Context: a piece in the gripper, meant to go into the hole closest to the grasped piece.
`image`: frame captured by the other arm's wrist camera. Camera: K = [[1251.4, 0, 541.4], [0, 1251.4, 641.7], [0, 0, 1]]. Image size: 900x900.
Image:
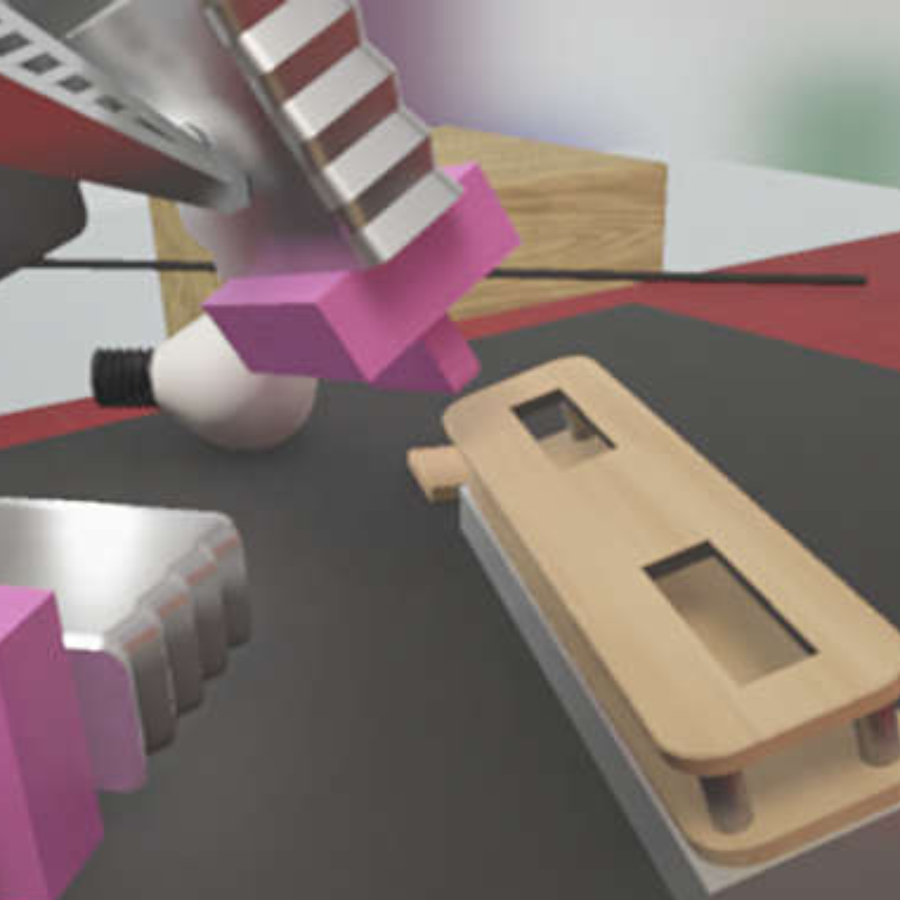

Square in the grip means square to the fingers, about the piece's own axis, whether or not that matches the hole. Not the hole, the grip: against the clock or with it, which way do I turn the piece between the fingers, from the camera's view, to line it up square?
against

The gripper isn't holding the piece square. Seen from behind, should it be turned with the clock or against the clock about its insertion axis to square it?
It should be turned against the clock.

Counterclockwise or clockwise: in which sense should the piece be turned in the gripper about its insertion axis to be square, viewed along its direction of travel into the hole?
Counterclockwise

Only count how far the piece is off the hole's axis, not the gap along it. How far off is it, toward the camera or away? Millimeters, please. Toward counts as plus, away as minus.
-12 mm

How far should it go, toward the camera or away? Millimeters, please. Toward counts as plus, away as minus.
+12 mm

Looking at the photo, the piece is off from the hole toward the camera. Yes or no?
No

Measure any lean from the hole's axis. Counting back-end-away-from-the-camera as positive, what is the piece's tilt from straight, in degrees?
-1.9 degrees

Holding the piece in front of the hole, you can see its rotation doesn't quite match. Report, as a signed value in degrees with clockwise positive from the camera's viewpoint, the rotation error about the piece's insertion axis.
-25.0 degrees

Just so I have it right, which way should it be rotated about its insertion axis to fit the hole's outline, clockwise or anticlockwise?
Clockwise

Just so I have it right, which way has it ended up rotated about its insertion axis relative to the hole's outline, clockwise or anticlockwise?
Anticlockwise

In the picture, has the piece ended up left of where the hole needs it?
Yes

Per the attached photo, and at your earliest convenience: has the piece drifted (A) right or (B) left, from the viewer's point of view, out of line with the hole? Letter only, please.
B

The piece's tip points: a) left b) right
b
